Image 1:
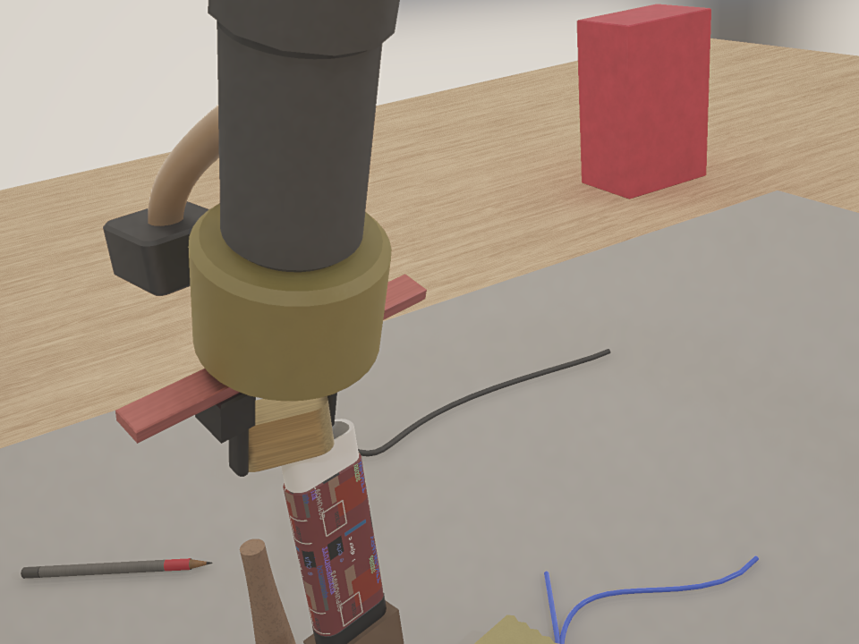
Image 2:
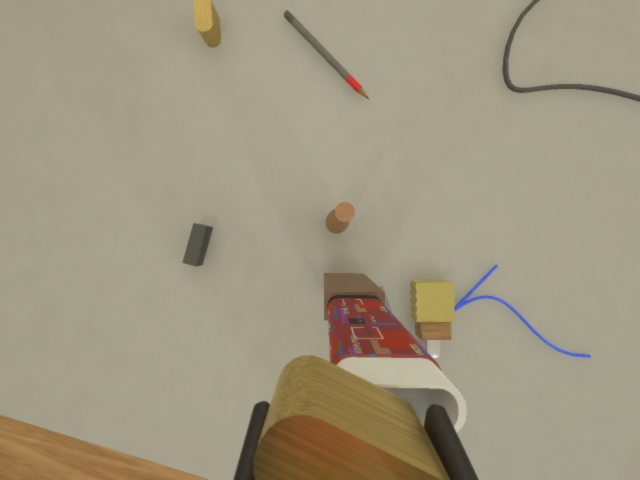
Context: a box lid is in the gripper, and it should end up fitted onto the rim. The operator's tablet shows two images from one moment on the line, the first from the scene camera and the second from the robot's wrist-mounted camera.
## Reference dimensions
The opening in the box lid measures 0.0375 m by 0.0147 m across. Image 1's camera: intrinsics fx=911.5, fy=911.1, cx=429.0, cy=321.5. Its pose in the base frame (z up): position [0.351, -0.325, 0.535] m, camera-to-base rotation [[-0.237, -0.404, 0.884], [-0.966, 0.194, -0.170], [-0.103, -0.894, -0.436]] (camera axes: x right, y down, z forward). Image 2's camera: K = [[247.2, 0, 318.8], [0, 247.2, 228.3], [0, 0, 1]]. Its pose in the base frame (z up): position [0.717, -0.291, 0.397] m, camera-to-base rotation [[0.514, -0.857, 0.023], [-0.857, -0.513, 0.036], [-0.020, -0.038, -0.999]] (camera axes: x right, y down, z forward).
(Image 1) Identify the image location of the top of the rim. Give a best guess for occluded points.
(316, 439)
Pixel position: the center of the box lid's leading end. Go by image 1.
(285, 451)
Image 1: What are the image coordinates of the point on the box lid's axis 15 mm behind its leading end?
(280, 422)
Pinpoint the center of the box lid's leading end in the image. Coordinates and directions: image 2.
(346, 407)
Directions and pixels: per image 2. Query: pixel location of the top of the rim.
(400, 409)
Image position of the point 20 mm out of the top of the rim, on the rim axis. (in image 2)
(431, 478)
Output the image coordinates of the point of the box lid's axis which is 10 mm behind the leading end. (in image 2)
(350, 437)
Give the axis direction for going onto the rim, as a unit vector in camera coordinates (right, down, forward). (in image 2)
[0.02, 0.04, 1.00]
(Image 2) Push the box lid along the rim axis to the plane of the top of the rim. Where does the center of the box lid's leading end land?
(346, 403)
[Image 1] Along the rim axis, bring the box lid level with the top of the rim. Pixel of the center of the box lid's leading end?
(286, 454)
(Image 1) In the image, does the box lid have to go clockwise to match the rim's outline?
No.
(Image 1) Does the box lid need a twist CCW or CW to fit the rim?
It needs a 26° twist CCW.
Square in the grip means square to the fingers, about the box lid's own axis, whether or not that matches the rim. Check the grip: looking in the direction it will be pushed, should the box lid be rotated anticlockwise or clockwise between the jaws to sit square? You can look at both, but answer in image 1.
It should be rotated anticlockwise between the jaws.
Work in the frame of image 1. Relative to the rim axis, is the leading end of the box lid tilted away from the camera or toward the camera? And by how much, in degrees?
2 degrees away
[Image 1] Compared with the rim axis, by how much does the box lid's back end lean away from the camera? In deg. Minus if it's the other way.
-2
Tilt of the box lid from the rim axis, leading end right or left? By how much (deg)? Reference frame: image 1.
1 degree left
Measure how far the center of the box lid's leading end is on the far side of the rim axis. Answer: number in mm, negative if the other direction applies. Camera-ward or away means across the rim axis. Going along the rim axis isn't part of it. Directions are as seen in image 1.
-7
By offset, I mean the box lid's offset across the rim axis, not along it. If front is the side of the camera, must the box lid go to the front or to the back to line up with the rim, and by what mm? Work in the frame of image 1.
To the back, 7 mm.
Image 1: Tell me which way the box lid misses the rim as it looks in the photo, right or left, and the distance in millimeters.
Left, 14 millimeters
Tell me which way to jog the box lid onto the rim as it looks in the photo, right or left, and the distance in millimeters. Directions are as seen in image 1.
Right, 14 millimeters
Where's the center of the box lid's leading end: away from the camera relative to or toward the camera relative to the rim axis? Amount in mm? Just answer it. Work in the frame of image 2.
6 mm toward
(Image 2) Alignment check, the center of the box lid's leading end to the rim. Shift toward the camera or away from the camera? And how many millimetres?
6 mm away
